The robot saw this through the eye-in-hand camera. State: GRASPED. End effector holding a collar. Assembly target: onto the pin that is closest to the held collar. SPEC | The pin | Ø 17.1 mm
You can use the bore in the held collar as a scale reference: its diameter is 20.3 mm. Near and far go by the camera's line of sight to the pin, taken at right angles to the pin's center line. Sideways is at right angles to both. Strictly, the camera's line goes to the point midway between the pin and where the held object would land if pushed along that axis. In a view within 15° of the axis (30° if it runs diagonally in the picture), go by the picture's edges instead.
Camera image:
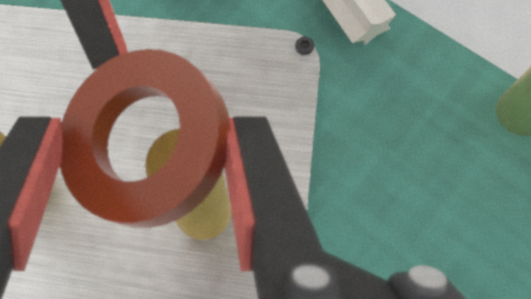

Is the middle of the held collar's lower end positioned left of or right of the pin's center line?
left

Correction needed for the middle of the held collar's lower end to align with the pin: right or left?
right

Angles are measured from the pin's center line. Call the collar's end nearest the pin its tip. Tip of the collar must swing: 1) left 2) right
1

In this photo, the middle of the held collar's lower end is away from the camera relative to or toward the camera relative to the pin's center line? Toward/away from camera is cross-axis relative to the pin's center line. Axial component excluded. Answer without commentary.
away

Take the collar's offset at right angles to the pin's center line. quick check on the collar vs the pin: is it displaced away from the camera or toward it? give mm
away from the camera, 4.6 mm

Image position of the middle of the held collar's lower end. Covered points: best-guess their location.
(149,141)

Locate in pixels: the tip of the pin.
(181,162)

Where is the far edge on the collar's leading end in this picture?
(120,74)

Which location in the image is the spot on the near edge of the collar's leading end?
(182,217)

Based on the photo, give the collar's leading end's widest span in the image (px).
173 px

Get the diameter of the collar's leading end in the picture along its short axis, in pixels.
148 px

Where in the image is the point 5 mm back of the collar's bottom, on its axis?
(139,135)

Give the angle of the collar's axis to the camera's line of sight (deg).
30.4°

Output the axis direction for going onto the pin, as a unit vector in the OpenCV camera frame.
[0.12, 0.37, 0.92]

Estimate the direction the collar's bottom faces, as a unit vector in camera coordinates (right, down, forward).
[0.41, 0.33, 0.85]

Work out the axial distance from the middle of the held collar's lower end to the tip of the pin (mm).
9.4 mm

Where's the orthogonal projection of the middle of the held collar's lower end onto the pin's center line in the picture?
(176,150)

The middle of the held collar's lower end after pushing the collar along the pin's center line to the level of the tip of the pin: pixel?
(156,153)
